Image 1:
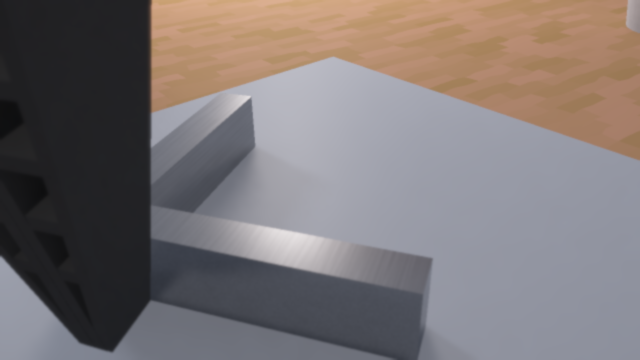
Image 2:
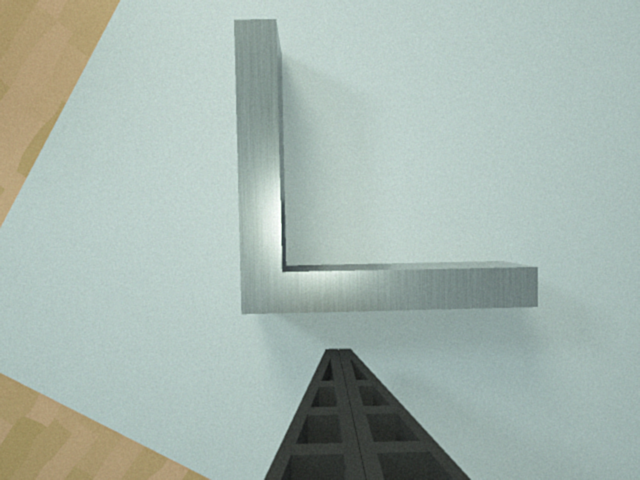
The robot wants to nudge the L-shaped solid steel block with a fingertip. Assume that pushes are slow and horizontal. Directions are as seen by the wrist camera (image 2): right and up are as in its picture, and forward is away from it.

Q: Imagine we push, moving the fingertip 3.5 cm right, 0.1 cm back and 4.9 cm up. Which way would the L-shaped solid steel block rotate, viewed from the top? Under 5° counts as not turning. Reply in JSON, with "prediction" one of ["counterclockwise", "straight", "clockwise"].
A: {"prediction": "counterclockwise"}
